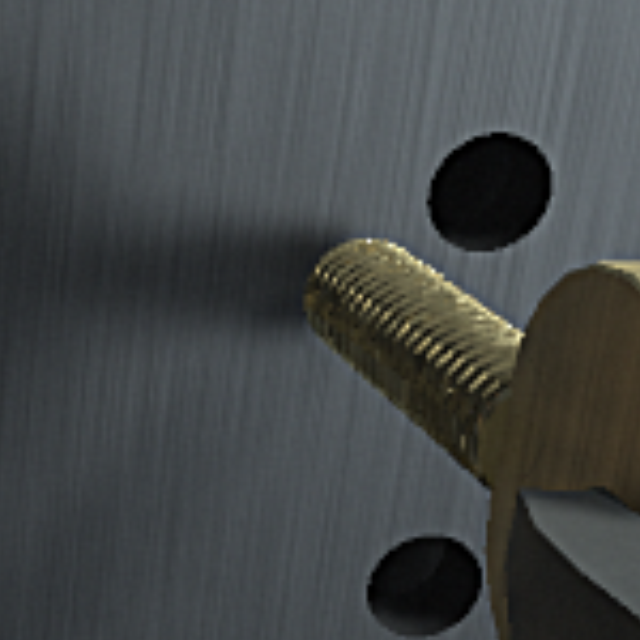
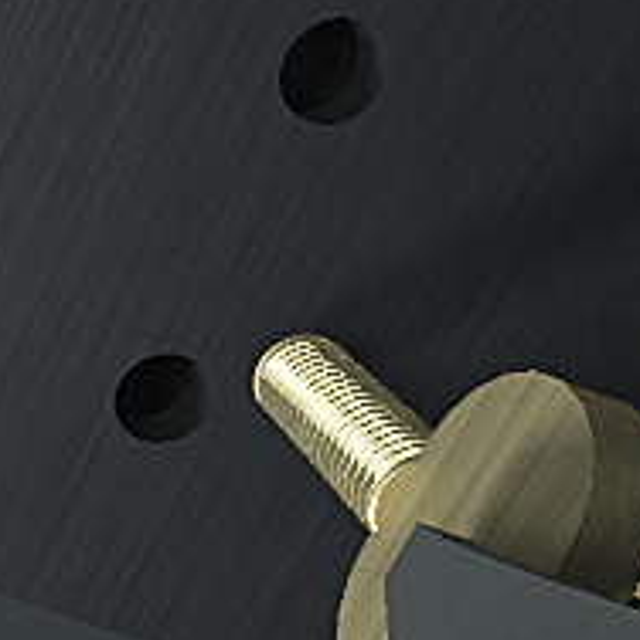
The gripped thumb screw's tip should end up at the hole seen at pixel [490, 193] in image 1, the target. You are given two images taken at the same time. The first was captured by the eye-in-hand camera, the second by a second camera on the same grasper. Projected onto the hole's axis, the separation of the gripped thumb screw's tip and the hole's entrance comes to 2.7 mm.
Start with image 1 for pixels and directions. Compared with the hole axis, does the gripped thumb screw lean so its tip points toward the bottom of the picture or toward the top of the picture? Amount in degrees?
0.1° up
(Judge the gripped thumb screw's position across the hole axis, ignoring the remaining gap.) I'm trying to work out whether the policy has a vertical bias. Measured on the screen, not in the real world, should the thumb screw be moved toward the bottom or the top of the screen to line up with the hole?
Top
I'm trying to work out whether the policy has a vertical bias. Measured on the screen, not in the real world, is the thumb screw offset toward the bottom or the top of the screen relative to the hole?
Bottom
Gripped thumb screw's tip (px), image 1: [359, 292]
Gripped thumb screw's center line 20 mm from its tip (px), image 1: [468, 379]
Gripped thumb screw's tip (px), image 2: [300, 376]
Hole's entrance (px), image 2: [163, 398]
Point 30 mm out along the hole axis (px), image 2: [252, 525]
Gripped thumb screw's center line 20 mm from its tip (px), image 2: [376, 453]
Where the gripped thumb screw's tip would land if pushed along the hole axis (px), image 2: [291, 367]
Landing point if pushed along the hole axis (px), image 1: [346, 282]
